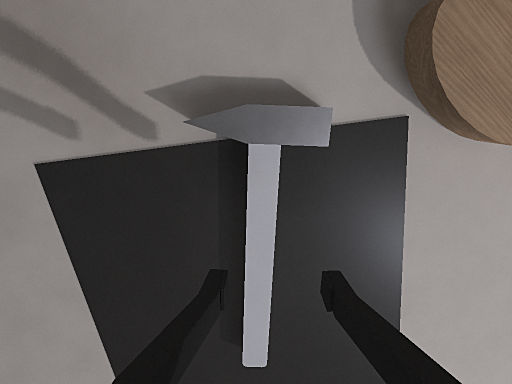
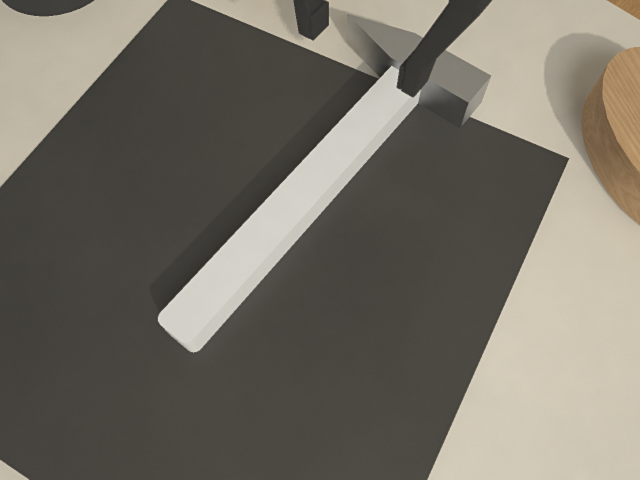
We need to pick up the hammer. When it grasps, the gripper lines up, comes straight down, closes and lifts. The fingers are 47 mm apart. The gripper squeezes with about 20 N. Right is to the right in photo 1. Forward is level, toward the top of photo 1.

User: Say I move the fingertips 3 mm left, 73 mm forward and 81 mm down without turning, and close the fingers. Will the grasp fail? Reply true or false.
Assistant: true

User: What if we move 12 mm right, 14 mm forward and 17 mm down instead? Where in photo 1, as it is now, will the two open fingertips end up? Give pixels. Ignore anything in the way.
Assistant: (252, 238) and (337, 239)

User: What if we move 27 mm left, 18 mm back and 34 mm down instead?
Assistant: (194, 271) and (266, 271)
